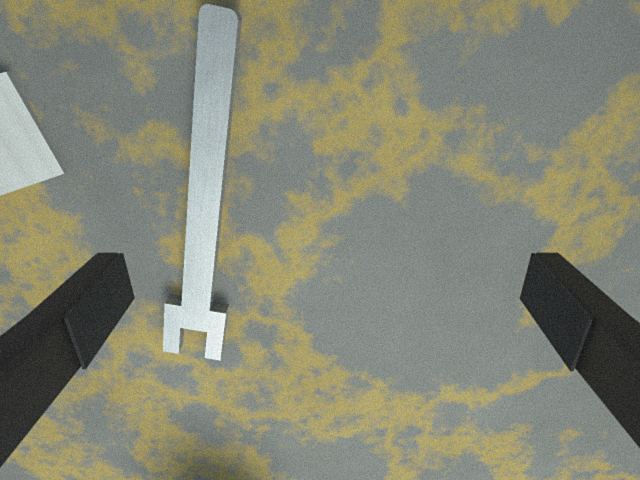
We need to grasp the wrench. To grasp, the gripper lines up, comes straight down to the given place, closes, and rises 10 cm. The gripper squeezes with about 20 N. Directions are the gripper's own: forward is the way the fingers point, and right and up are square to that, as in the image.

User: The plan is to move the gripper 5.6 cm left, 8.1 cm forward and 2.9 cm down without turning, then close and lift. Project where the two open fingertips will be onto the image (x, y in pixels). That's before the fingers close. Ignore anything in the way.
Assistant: (96, 234) and (317, 234)

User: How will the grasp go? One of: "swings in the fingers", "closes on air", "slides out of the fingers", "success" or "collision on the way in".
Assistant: success
